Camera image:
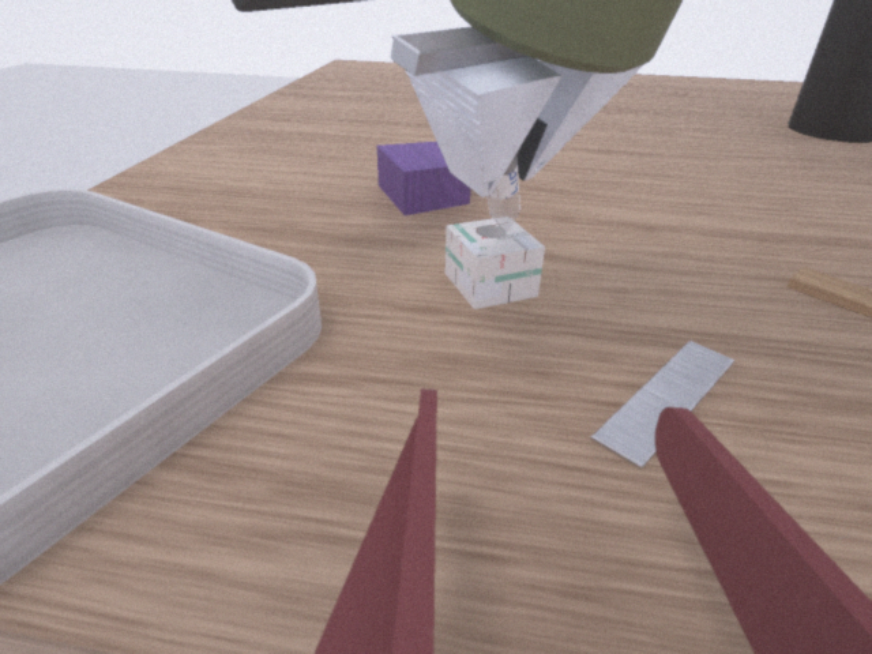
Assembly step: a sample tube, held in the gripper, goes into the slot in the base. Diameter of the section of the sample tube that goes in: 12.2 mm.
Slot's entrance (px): [491, 231]
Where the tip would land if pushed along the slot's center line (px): [505, 237]
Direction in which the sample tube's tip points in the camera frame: [0.18, 0.59, 0.79]

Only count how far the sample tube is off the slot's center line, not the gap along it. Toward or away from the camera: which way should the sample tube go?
Away from the camera

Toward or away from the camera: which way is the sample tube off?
Toward the camera
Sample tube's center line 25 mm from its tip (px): [501, 180]
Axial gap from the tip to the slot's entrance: 3 mm

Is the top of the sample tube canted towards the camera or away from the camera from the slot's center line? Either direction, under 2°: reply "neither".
Towards

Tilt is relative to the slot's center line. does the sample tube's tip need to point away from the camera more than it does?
no
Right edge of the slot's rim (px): [506, 232]

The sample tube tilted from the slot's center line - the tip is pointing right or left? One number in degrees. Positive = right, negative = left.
8

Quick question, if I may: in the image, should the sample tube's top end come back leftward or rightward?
It should come back 8° rightward.
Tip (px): [506, 229]
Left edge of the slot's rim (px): [475, 230]
